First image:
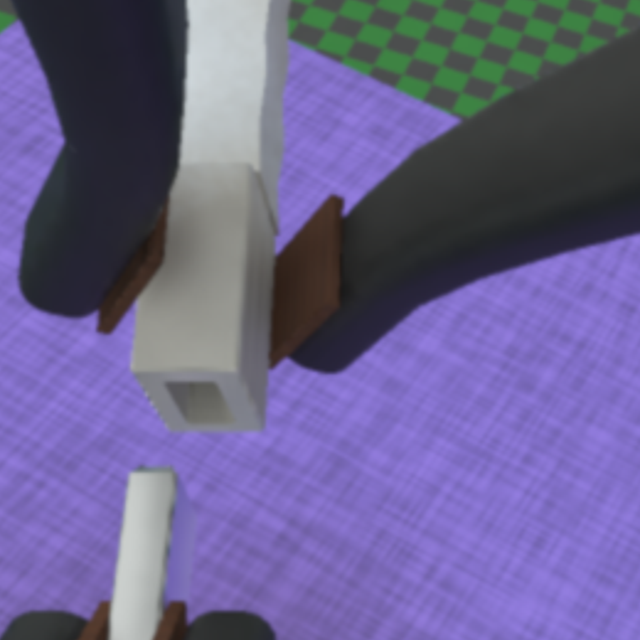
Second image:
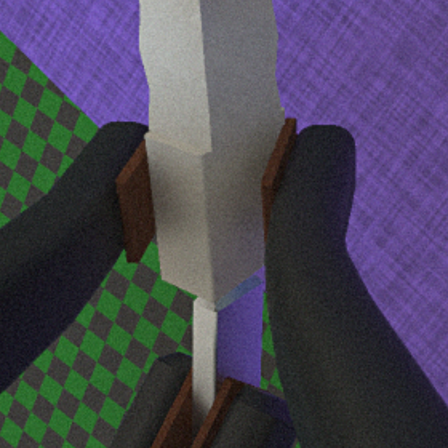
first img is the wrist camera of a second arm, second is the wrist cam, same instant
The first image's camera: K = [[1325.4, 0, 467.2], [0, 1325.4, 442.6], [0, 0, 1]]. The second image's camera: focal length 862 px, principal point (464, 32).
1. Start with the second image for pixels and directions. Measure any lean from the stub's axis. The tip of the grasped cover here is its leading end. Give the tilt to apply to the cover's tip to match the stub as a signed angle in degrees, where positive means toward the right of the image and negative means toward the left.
-4.9°
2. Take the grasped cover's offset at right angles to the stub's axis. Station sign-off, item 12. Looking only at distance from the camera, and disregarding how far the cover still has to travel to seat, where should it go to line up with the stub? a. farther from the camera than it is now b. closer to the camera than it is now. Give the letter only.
a
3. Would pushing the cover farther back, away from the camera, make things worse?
No
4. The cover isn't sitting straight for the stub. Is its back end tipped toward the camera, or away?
Toward
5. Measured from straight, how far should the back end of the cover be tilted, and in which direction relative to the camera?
5.3°, away from the camera
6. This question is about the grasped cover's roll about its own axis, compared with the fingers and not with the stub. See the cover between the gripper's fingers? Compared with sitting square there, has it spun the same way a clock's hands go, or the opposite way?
It has spun the same way as a clock's hands, by 30.8°.
